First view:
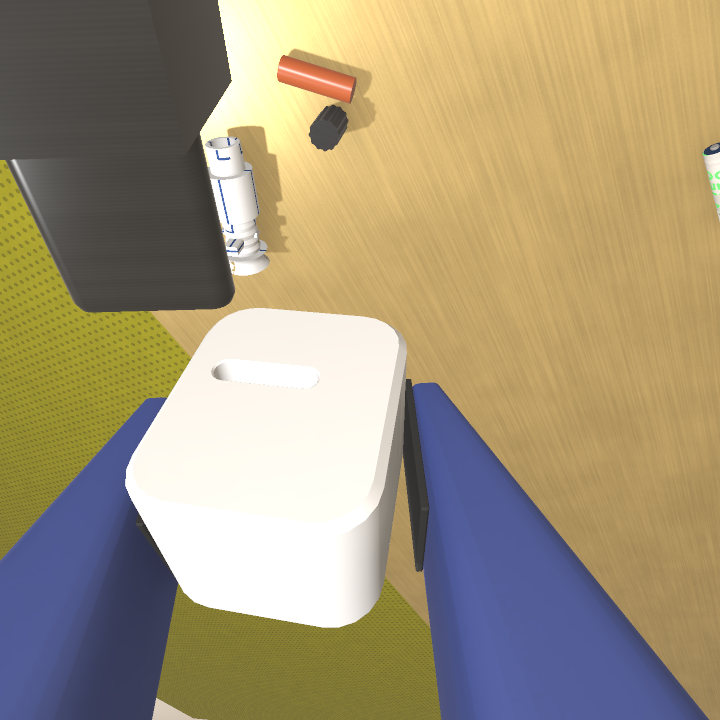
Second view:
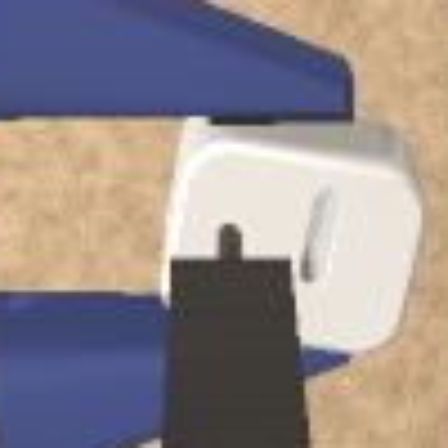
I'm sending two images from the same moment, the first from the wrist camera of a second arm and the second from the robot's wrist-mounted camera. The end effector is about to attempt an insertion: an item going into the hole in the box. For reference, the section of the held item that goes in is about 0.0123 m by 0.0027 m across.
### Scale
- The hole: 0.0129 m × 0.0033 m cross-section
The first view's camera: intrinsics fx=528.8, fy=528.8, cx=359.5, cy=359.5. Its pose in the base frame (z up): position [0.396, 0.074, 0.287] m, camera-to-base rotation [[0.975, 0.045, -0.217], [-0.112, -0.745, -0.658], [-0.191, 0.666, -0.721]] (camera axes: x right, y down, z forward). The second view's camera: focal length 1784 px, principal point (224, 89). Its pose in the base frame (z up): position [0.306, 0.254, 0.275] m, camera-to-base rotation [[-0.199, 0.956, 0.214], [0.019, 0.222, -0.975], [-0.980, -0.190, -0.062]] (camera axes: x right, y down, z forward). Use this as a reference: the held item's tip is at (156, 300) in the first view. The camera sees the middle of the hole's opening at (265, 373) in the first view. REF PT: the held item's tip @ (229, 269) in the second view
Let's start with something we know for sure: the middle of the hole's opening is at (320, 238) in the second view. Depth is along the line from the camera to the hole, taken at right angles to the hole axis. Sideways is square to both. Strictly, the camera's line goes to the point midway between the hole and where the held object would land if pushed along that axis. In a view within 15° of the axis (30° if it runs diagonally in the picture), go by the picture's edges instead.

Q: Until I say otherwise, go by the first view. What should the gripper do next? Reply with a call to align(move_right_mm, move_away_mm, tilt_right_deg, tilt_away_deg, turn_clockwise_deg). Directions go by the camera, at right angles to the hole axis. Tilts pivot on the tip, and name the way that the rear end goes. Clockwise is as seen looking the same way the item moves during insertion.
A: align(7.8, 10.0, 0, 0, 10)
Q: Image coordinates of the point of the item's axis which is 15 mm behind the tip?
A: (82, 89)
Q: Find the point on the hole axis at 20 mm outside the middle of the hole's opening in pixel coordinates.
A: (233, 217)
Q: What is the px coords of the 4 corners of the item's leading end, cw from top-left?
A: (89, 293), (234, 289), (228, 308), (76, 312)
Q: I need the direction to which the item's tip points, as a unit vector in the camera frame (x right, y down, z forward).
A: [0.03, 0.74, 0.67]
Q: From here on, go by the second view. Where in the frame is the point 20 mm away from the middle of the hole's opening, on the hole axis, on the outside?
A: (330, 302)
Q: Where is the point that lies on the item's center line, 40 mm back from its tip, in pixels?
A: (233, 433)
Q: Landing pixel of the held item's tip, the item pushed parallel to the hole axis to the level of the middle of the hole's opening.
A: (227, 210)
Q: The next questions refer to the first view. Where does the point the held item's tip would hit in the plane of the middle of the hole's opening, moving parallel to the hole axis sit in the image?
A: (211, 456)
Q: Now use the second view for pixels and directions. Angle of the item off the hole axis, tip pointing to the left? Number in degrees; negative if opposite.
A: 0.0
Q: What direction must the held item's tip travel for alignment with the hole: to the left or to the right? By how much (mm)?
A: right, 12 mm
